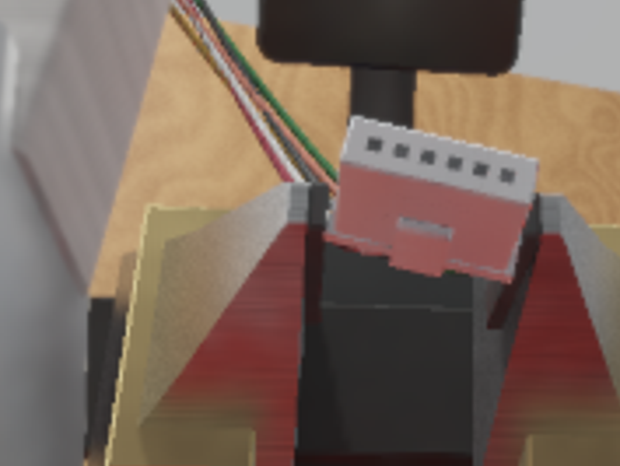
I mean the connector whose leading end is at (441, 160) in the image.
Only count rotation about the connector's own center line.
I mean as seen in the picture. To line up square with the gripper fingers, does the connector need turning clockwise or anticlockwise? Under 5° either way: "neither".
Anticlockwise
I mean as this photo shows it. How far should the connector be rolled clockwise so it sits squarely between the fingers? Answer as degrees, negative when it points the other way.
-11
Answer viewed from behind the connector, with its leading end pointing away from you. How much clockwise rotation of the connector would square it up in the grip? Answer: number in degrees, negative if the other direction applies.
+11
